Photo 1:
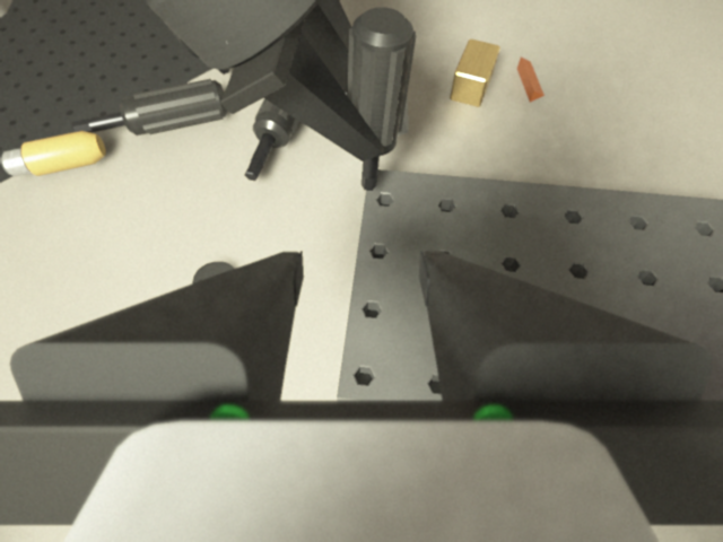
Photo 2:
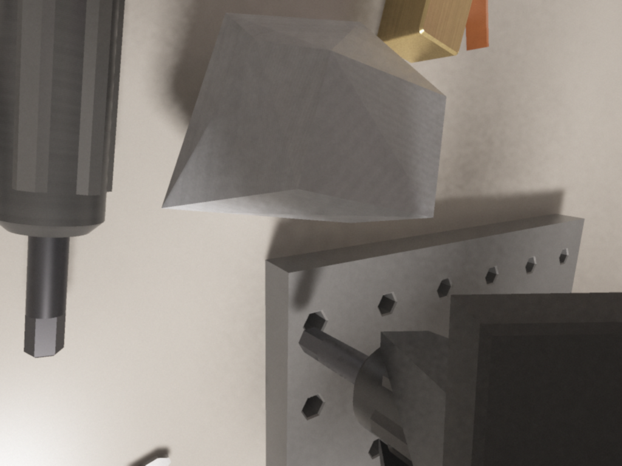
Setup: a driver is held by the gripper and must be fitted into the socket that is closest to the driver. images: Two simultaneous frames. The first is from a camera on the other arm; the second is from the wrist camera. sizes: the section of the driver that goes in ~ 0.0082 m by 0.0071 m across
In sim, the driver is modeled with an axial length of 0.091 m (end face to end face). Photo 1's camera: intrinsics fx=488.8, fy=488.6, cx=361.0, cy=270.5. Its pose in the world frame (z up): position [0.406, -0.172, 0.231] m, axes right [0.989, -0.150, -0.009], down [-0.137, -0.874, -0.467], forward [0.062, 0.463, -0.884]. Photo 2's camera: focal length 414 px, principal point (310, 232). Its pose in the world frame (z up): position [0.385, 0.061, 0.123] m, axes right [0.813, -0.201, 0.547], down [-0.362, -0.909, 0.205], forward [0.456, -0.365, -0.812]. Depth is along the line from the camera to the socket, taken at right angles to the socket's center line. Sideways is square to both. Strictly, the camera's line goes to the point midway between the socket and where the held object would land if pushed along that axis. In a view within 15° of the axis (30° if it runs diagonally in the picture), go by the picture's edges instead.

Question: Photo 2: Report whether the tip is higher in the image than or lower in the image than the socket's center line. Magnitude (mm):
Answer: 5.3 mm lower

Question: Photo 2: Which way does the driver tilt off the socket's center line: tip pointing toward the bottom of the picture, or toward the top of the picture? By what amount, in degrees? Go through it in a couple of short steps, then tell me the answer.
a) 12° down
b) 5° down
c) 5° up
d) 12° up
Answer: Tip at (308, 339)
30 mm back along its center line: (377, 379)
If it were straight, that would be at (373, 388)
The difference has a component of 9.7 px toward the top of the picture
At about 4.07 px/mm, that's 9.7 / 4.07 = 2.4 mm
Its rear end leans asin(2.4 / 30) = 5° that way, so its tip points toward the bottom of the picture
Answer: b

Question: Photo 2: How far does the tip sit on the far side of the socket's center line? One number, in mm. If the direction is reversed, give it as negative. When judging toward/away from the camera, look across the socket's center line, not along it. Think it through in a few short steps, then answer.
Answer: Photo 2: tip at (308, 339), socket at (315, 323)
Photo 1: tip at (368, 186), socket at (384, 199)
Let g be the gap along the axis, d the offset away from photo 2's camera, and s the offset downward in photo 2
s ≈ 5.3 mm
In photo 2 it looks 0.7 mm out along the axis: 0.67 g + 0.74 d - 0.02 s = 0.7
In photo 1 it looks 6.5 mm out along the axis: 0.59 g - 0.57 d - 0.57 s = 6.5
Solving: g = 9.2 mm, d = -7.2 mm
Answer: -7.2
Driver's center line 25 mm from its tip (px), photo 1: (371, 151)
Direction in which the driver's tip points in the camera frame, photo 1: [-0.05, 0.51, 0.86]
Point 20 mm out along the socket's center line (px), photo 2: (352, 349)
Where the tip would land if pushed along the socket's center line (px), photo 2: (293, 327)
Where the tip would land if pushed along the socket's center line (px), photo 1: (368, 196)
